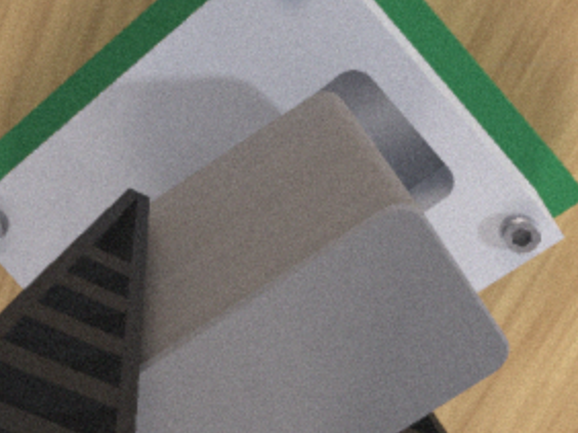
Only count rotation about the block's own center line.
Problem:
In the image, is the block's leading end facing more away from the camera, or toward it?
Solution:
away
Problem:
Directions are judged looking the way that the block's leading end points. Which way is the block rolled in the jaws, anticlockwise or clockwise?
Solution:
clockwise
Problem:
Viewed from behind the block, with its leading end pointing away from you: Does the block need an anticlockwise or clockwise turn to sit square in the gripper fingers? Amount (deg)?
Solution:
24° anticlockwise
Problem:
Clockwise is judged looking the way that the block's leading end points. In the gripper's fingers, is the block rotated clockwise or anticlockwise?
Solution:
clockwise
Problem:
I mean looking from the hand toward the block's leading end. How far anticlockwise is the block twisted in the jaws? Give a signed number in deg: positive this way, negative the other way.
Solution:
-24
